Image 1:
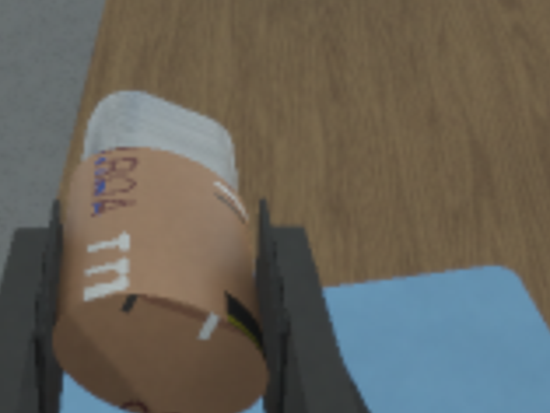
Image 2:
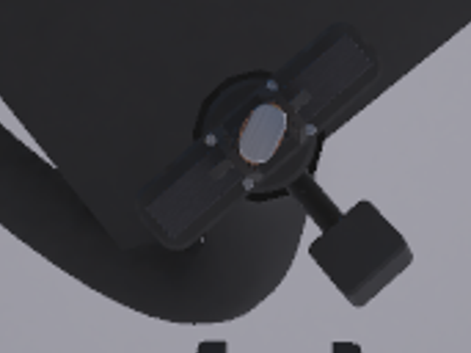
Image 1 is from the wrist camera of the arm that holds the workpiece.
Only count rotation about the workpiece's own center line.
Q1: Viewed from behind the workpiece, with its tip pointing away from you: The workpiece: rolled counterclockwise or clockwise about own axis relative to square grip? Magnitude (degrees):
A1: 24° clockwise
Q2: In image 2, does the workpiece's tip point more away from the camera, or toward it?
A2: toward
